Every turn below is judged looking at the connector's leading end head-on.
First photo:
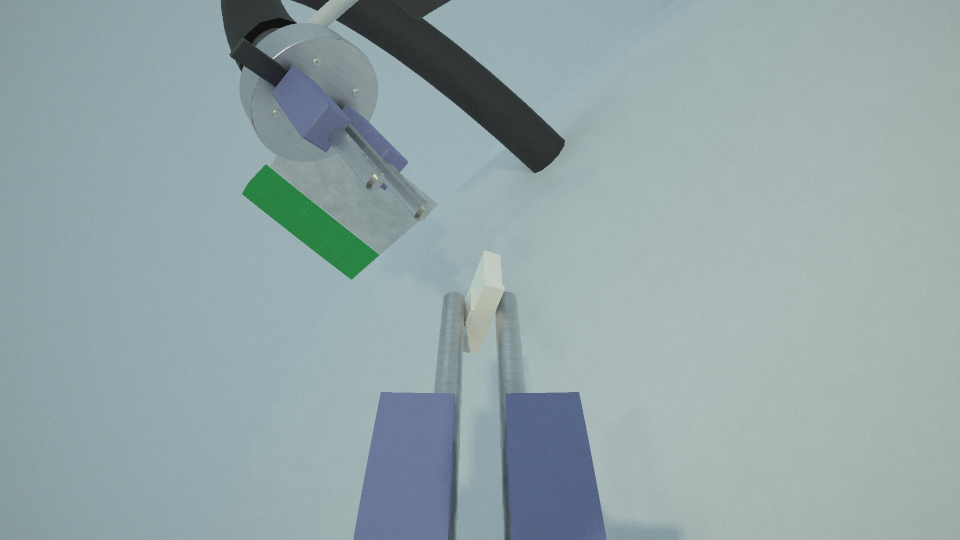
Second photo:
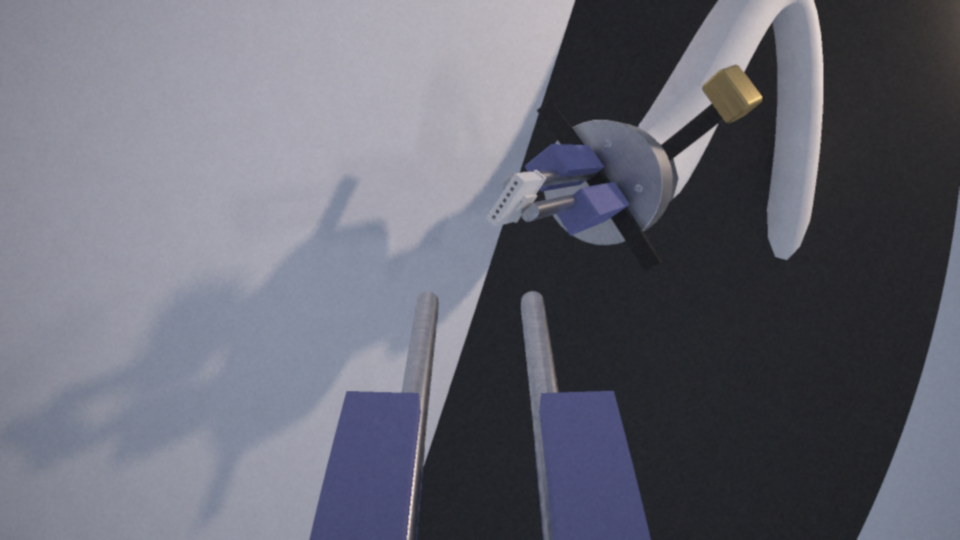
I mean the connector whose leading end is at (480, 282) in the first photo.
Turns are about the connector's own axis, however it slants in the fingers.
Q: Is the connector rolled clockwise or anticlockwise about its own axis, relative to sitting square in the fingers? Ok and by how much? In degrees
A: 18° anticlockwise

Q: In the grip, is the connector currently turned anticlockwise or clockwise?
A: Anticlockwise

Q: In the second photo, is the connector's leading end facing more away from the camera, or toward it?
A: Toward
